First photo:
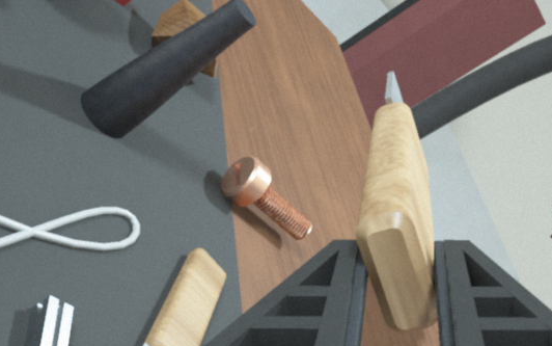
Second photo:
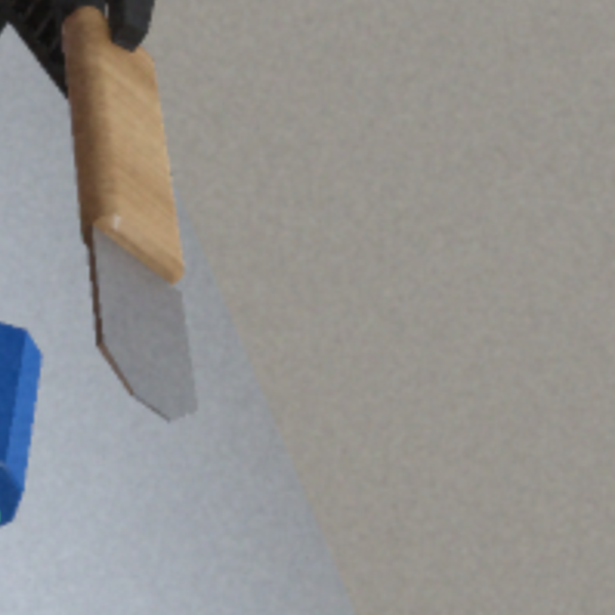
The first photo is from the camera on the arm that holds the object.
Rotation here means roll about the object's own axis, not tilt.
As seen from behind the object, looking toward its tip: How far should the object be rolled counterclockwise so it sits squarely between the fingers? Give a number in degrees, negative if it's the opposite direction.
-16
